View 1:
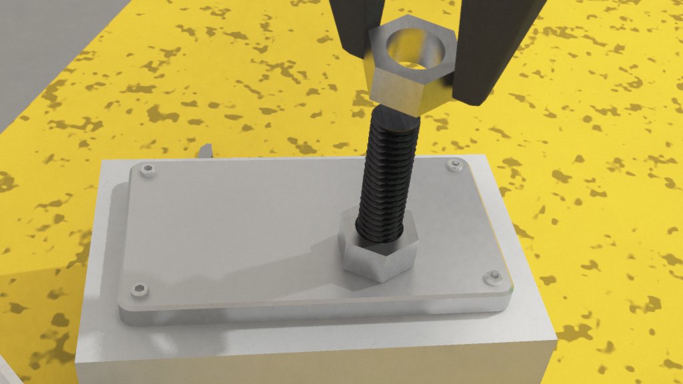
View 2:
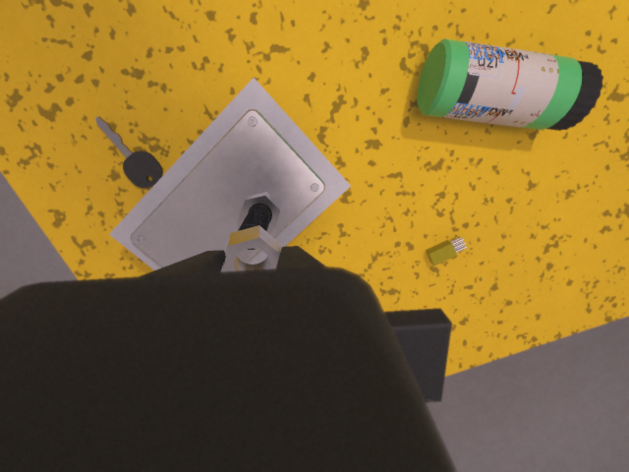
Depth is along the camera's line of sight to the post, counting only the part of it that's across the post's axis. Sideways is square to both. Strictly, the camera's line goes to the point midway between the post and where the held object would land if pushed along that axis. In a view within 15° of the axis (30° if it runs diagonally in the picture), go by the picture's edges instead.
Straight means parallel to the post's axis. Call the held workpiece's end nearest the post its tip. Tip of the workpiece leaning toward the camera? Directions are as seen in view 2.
Yes
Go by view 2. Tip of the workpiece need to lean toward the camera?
No
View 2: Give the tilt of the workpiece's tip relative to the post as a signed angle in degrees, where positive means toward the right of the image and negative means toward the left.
-9.6°
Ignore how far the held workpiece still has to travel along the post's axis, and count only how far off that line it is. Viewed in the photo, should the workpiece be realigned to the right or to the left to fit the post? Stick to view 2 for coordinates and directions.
Left
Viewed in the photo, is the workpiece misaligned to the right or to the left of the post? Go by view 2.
Right
